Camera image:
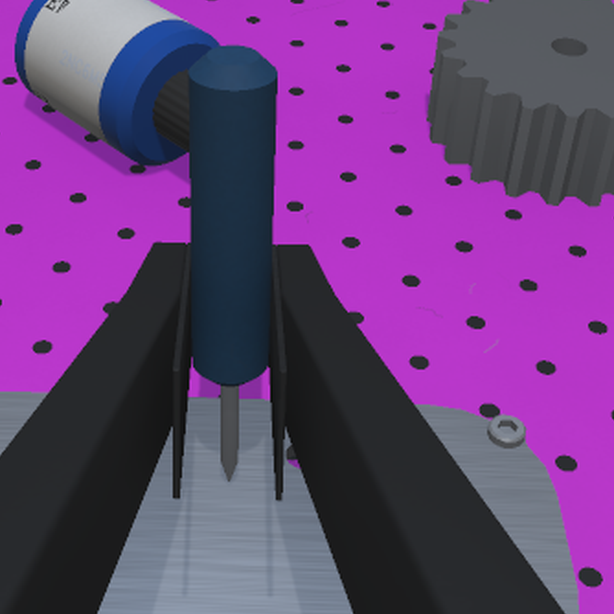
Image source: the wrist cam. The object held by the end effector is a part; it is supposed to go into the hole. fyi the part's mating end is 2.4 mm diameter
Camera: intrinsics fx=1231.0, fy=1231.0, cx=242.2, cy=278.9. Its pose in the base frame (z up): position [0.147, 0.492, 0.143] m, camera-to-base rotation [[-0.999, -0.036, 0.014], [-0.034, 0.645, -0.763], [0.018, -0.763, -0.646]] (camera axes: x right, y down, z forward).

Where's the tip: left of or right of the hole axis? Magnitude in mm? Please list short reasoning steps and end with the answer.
Tip at (229, 480), hole at (303, 455)
Gap along the axis ≈ 1.1 mm
Pushed straight in, it lands at (229, 486)
Its miss has a component of 73.0 px left
Scale that way ≈ 7.23 px/mm
Offset = 73.0 / 7.23 = 10.1 mm
Final answer: left, 10.1 mm
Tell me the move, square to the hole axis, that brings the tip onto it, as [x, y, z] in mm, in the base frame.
[-10.2, -6.1, 0.0]
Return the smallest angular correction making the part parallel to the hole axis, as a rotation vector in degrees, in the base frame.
[-8, -1, 0]
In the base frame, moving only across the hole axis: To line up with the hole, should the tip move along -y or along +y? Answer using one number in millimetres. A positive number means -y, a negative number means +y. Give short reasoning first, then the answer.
Move right ≈ 10.1 mm, along [-1.00, 0.02, 0.00]
Move farther from the camera ≈ 6.3 mm, along [-0.02, -1.00, 0.00]
y: 10.1 × 0.02 + 6.3 × -1.0 = -6.1 mm
Final answer: 6.1
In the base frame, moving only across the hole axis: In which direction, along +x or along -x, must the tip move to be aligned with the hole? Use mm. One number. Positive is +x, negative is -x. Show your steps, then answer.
Move right ≈ 10.1 mm, along [-1.00, 0.02, 0.00]
Move farther from the camera ≈ 6.3 mm, along [-0.02, -1.00, 0.00]
x: 10.1 × -1.0 + 6.3 × -0.02 = -10.2 mm
Final answer: -10.2
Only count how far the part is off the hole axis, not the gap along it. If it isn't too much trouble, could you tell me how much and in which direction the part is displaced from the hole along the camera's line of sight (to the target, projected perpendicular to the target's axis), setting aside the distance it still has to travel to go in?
6.3 mm toward the camera
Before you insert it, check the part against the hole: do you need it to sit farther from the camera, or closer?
Farther
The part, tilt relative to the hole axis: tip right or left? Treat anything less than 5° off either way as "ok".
ok
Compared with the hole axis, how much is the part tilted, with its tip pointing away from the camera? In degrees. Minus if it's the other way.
-8
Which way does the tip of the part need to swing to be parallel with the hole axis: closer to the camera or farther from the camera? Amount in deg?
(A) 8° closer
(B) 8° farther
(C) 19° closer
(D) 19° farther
B
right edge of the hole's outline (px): (321, 456)
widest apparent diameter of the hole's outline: 37 px
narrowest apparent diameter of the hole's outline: 27 px
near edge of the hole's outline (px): (303, 469)
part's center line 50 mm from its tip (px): (232, 149)
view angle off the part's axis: 48°
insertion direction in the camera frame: [-0.02, 0.76, 0.65]
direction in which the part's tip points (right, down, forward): [-0.01, 0.84, 0.54]
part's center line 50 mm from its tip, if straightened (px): (234, 180)
